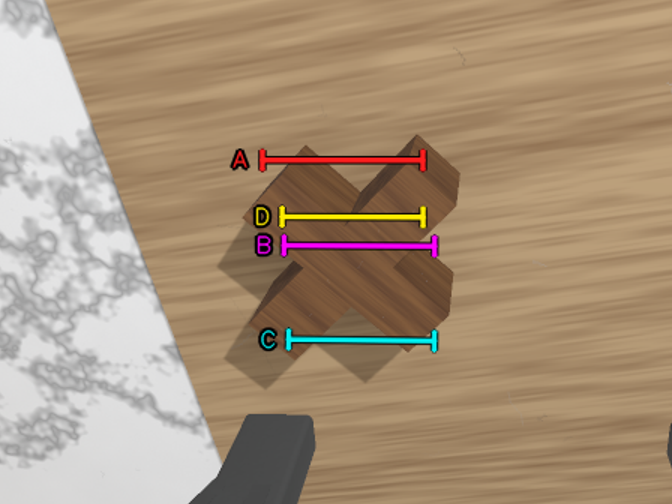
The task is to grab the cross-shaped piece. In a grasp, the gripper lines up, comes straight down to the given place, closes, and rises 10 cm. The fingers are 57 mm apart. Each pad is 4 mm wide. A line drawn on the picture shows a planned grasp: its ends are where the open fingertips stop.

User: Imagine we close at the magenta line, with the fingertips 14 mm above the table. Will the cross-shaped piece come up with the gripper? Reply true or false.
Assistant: true
